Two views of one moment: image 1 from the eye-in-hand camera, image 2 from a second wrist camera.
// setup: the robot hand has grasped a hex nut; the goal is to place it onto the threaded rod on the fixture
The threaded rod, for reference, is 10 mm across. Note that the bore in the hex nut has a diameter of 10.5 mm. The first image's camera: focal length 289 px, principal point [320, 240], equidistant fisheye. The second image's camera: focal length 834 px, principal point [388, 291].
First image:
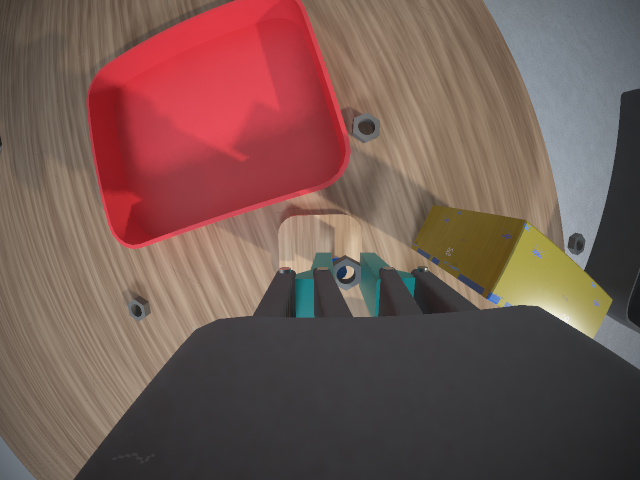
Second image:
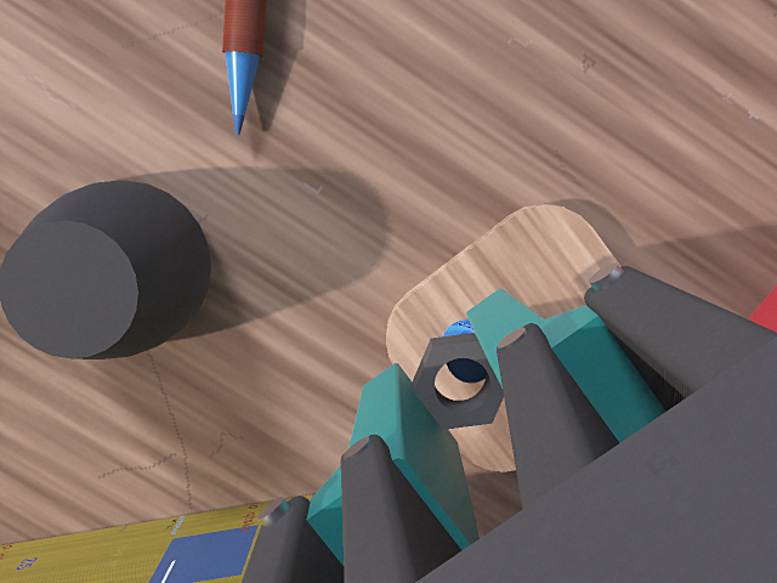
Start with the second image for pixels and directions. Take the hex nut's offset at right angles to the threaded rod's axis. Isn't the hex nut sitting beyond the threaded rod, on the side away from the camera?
Yes
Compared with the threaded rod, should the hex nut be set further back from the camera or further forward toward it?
Further forward
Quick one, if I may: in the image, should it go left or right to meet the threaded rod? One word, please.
right
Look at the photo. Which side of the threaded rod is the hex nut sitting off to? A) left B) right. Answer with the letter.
A
